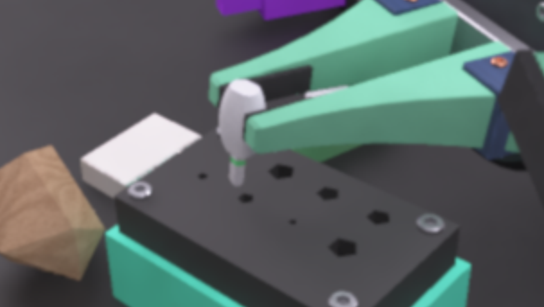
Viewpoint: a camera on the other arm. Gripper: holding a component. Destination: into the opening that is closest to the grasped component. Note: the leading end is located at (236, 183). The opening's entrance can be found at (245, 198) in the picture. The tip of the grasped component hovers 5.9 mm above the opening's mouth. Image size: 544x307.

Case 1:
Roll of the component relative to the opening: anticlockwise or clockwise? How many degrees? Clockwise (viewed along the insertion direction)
Can't tell exactly from this view: somewhere between 16° clockwise and 29° anticlockwise. A closer look or another angle would help.
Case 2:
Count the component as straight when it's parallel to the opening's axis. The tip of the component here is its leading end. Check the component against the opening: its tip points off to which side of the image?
Left
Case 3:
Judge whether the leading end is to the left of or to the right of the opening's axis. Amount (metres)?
0.0025 m left
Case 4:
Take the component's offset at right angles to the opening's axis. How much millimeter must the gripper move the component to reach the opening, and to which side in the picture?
2.5 mm to the right
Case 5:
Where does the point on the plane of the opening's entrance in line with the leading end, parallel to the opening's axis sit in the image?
(237, 200)
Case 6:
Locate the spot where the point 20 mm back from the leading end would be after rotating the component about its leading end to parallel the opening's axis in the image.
(234, 125)
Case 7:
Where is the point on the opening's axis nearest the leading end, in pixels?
(245, 181)
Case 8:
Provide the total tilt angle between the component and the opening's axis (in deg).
6
